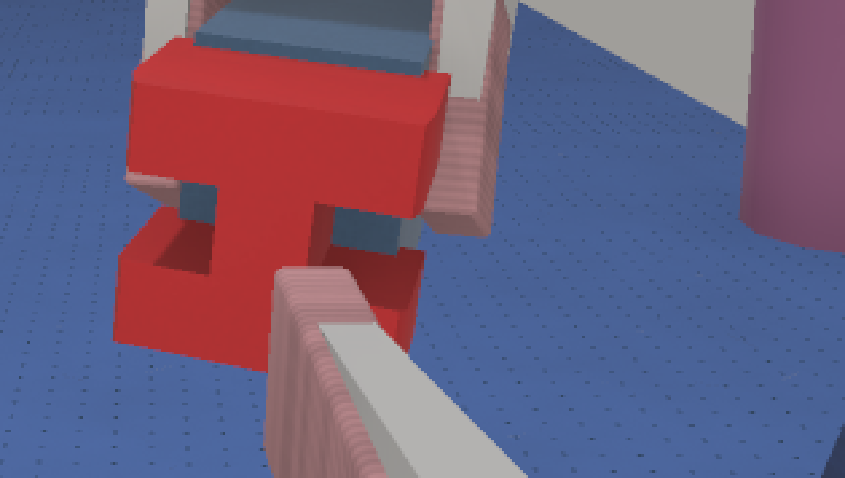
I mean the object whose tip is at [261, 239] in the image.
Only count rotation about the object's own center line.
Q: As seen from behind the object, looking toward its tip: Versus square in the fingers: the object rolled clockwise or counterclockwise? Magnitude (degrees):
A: 6 deg counterclockwise
